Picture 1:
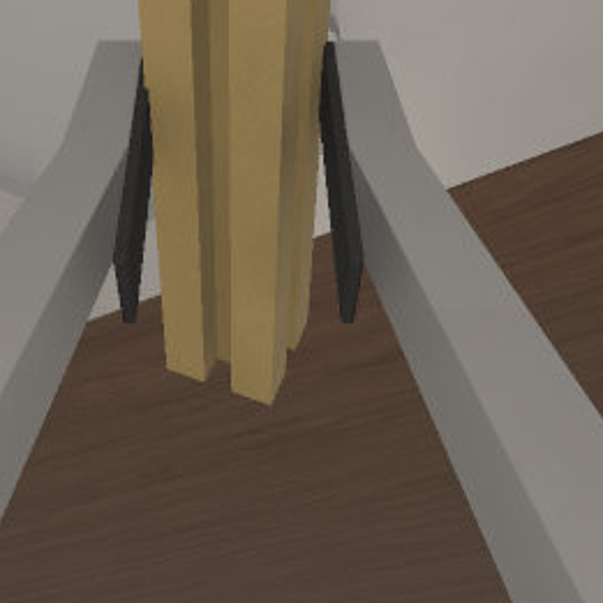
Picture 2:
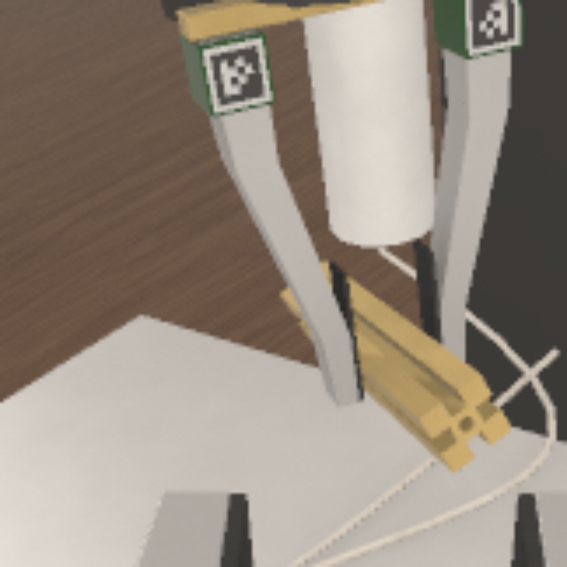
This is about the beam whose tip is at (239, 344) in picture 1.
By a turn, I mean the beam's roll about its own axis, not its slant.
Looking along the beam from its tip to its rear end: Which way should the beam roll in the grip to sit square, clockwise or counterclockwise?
clockwise
